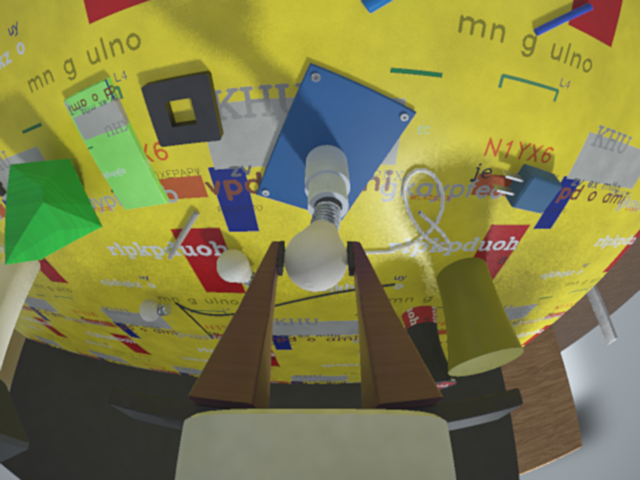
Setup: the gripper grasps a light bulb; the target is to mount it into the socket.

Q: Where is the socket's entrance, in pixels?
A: [328, 207]
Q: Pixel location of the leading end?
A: [328, 211]
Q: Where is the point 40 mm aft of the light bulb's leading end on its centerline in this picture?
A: [311, 278]
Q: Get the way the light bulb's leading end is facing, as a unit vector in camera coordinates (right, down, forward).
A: [0.19, -0.73, 0.65]
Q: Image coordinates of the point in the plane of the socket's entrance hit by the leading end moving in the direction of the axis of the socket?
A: [328, 207]
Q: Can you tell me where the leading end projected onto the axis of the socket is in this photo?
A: [328, 211]
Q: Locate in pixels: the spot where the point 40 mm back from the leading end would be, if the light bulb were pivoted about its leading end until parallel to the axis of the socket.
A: [330, 280]
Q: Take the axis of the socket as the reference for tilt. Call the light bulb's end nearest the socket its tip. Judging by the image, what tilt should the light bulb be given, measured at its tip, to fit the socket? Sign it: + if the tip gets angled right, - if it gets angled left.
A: -11°
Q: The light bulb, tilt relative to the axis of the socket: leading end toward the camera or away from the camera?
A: away
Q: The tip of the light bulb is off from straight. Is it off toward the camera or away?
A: away
